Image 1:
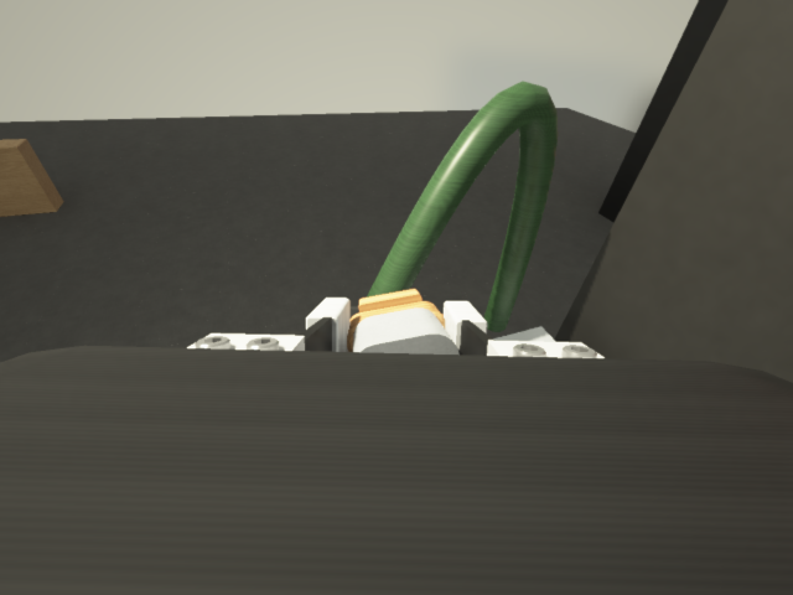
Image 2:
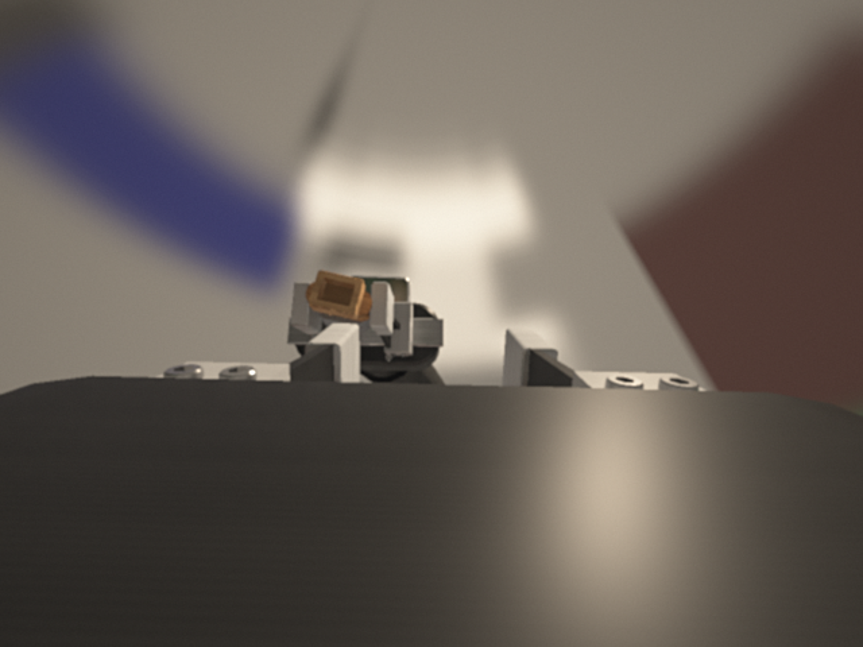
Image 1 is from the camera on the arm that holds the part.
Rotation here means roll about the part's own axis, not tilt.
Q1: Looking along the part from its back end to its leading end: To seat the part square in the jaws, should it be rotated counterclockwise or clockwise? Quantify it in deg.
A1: clockwise, 11 degrees
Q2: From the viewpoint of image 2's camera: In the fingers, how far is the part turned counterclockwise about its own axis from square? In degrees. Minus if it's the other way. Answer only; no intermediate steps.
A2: -11
